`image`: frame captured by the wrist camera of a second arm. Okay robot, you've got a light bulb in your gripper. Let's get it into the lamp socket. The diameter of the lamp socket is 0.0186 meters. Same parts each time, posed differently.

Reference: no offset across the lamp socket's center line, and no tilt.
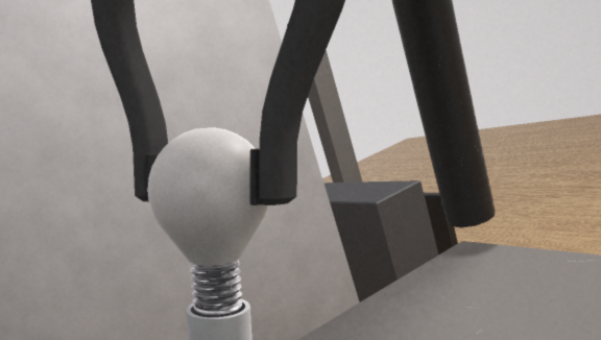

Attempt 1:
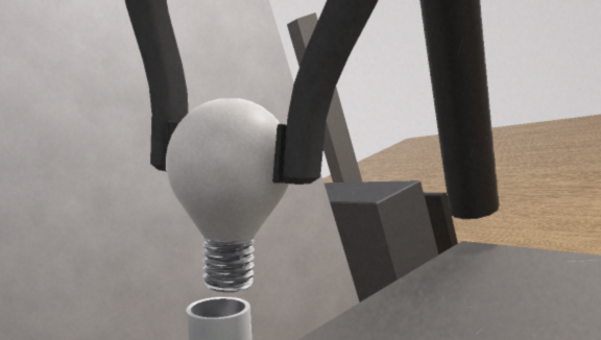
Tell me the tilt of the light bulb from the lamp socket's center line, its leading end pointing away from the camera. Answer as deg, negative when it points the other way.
3
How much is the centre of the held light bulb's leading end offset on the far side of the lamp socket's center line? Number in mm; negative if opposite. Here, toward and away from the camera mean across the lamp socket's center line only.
-1.4
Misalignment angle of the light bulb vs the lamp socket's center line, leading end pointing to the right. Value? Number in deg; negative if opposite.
-4
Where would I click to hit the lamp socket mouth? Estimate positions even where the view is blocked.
(218, 307)

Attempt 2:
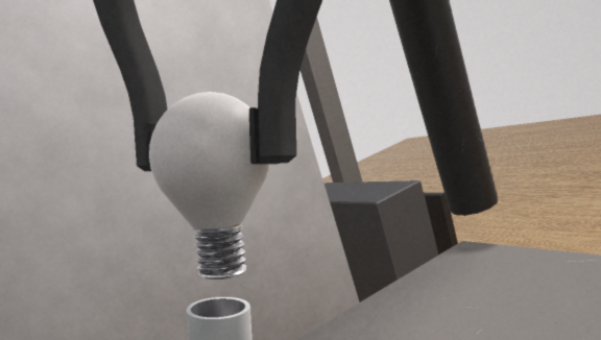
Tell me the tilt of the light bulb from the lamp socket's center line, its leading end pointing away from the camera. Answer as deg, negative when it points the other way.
-1
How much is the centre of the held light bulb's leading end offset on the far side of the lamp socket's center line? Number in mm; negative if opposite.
3.6
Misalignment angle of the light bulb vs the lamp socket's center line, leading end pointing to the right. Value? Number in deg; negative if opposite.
2
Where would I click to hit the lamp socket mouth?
(218, 307)

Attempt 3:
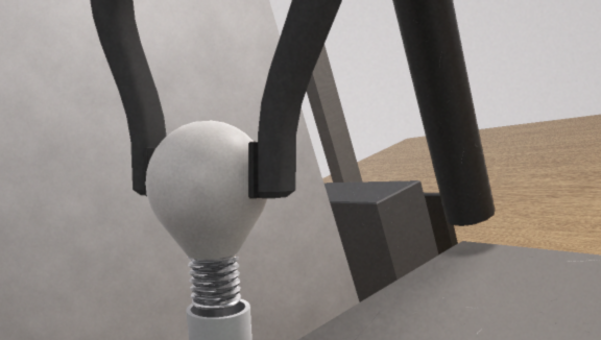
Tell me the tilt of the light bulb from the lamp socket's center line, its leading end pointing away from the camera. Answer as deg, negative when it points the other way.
0
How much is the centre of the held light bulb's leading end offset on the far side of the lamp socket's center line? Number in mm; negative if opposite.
-0.5
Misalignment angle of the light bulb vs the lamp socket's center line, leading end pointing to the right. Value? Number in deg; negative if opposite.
0
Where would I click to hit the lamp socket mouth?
(218, 307)

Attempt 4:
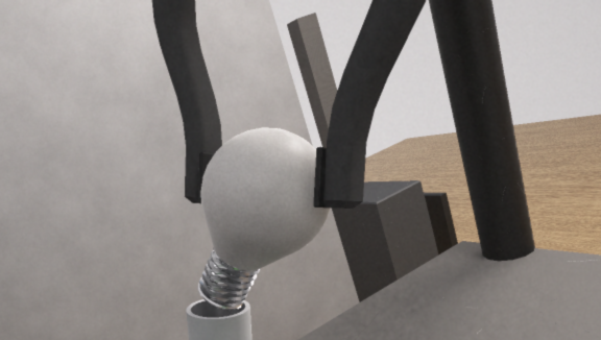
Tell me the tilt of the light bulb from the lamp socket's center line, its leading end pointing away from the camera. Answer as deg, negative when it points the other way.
18
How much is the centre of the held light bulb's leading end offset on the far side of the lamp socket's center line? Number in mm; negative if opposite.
1.4
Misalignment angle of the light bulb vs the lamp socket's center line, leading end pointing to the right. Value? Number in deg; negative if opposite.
-24
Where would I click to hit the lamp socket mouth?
(218, 307)

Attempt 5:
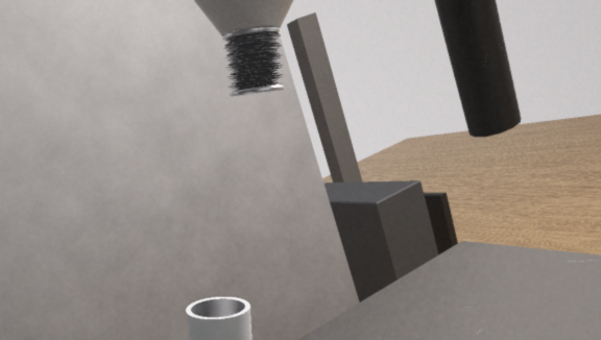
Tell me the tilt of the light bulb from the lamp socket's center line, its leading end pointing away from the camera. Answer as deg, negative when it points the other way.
2
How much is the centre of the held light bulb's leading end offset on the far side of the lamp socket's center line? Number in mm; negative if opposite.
-4.5
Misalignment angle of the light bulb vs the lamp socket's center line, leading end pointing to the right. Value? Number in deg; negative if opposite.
3
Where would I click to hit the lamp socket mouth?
(218, 307)

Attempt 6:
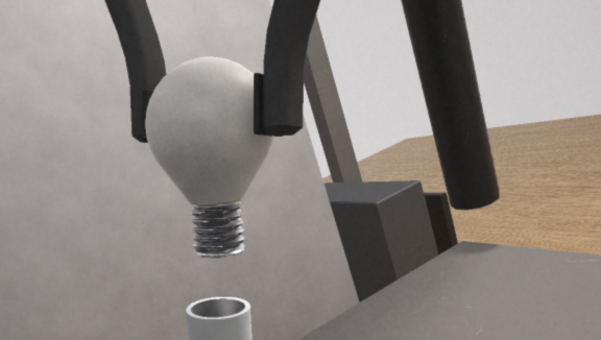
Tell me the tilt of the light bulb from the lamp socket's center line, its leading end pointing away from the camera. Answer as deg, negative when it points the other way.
0
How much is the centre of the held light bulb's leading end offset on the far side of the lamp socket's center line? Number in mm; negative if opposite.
-3.5
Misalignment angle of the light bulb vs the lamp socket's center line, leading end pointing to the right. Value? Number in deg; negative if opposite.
0
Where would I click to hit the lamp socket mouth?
(218, 307)

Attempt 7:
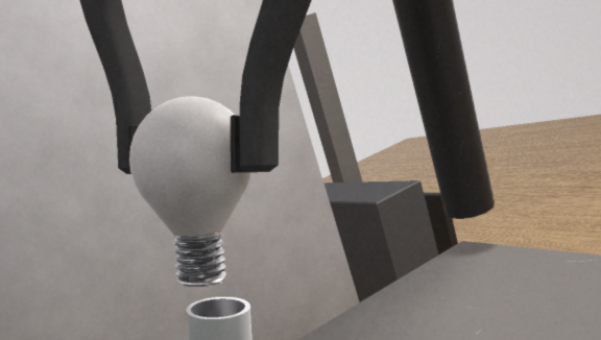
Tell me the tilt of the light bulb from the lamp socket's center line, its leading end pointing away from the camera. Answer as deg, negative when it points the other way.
0
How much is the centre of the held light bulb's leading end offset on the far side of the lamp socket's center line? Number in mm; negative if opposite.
1.2
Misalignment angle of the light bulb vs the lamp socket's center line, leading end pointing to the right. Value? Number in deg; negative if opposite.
0
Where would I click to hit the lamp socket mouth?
(218, 307)
